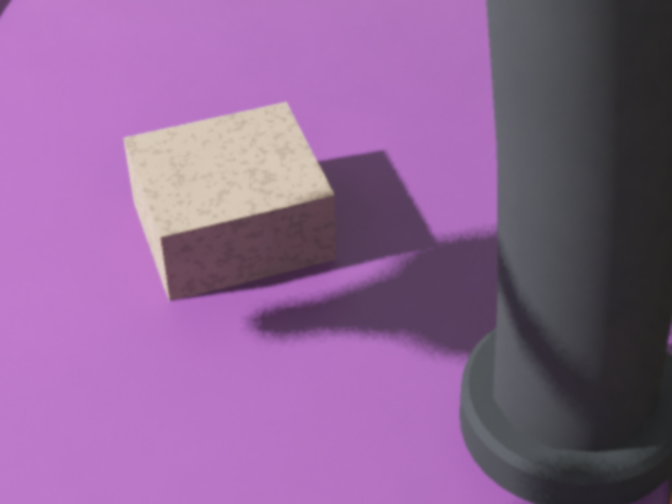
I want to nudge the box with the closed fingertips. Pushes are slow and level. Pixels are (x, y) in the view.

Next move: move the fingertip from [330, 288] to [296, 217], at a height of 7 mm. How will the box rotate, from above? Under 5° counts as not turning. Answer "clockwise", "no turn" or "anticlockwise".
anticlockwise
